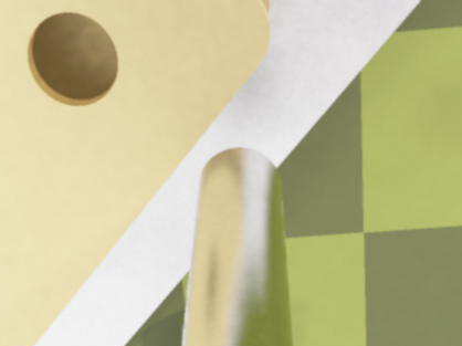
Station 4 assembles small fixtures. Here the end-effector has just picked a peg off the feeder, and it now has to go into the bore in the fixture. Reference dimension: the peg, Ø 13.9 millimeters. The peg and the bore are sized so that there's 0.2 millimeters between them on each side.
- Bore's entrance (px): (73,60)
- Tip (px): (239,187)
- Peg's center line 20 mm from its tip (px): (239,241)
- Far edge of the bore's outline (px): (62,103)
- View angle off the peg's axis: 23°
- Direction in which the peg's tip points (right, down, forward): [-0.01, -0.60, 0.80]
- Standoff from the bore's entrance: 0.16 cm
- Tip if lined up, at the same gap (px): (71,63)
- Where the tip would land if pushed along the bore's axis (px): (240,184)
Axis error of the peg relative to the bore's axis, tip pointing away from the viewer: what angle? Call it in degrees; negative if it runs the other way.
-2
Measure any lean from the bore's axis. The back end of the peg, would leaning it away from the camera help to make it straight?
No
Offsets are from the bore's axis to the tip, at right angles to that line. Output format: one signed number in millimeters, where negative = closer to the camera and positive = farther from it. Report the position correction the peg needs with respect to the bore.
-10.2
